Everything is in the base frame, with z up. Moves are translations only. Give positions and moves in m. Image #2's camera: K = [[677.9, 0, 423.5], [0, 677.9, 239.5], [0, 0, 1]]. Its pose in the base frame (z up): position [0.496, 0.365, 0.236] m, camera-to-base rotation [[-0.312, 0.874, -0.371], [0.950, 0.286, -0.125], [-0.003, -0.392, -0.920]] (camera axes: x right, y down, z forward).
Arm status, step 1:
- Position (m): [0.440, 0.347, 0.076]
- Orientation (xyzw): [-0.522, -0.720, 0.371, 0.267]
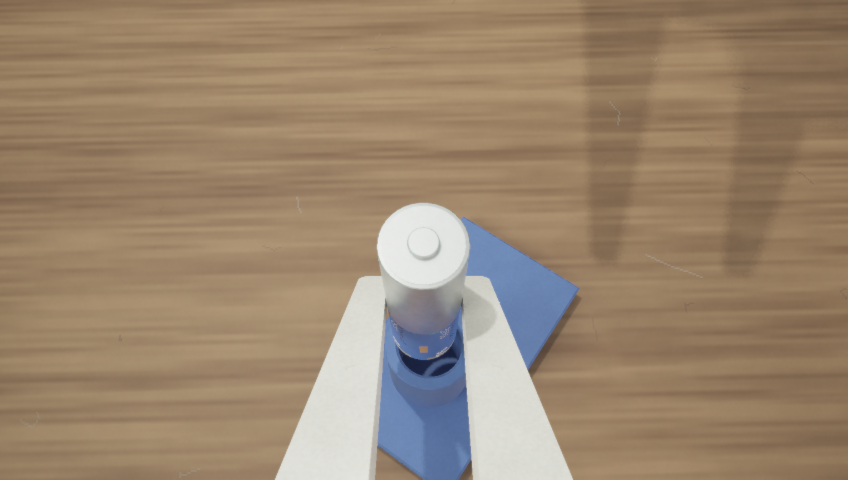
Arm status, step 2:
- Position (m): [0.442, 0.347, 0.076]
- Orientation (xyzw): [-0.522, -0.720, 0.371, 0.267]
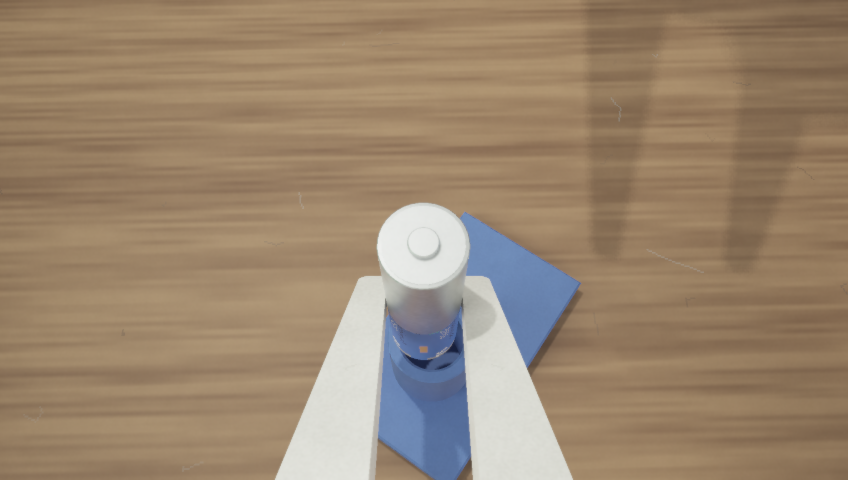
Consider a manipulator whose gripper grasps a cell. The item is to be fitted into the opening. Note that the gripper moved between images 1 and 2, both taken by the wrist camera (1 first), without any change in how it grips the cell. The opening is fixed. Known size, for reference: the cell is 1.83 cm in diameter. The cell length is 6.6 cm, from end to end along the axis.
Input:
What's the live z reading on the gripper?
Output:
0.076
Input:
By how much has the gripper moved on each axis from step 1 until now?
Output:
[0.002, 0.000, 0.000]
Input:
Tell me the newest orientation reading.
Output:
[-0.522, -0.720, 0.371, 0.267]
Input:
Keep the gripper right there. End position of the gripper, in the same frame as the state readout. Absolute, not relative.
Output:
[0.442, 0.347, 0.076]
